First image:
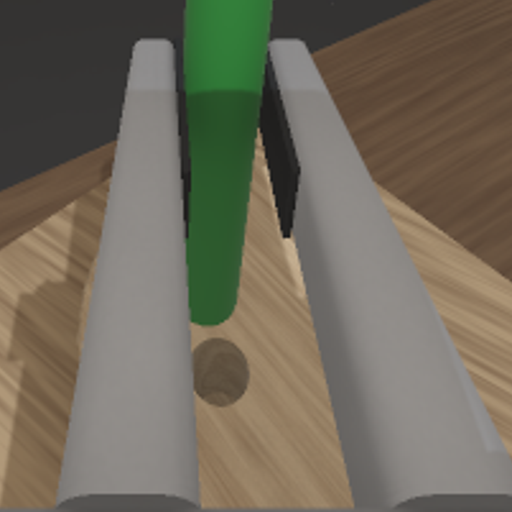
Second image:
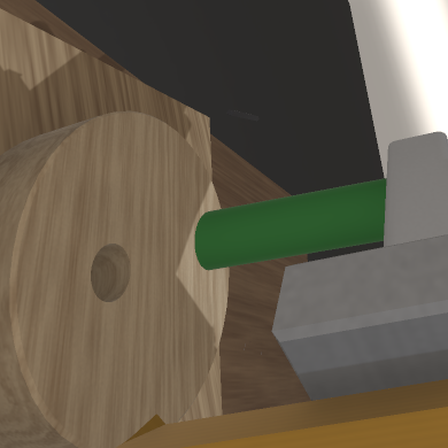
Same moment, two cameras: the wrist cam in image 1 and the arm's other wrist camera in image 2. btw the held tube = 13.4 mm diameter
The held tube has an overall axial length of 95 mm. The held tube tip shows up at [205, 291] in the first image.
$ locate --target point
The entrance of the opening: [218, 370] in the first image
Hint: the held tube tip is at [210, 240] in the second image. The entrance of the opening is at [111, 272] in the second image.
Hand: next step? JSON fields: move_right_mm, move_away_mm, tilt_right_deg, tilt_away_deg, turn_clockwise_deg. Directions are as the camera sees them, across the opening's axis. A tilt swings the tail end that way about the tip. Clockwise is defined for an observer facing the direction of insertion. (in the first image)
{"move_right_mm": 2.5, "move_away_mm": 1.9, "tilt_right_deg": -4, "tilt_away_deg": 4, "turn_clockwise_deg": 0}
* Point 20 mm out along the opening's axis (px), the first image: [217, 312]
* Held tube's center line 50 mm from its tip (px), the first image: [219, 116]
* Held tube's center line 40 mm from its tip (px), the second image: [366, 212]
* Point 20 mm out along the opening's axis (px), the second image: [182, 251]
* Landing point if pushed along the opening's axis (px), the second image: [102, 270]
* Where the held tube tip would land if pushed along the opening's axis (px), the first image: [207, 379]
